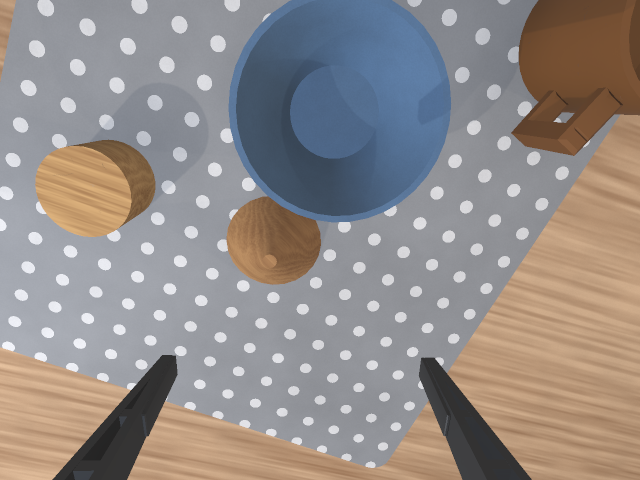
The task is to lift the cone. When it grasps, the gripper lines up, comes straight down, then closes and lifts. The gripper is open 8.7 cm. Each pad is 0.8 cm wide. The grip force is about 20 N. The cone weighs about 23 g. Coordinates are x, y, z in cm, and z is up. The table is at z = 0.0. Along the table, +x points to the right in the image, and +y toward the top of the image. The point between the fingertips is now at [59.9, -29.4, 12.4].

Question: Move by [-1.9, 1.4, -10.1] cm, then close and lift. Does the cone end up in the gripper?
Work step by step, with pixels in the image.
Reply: Open fingertips: [195, 236] and [344, 239]
Their height above the table: 2.3 cm
Way in: clear.
The fingers overlap it by 0.6 cm from their tips.
They meet a corner or a slope.
That's too steep for friction to hold.
Answer: No
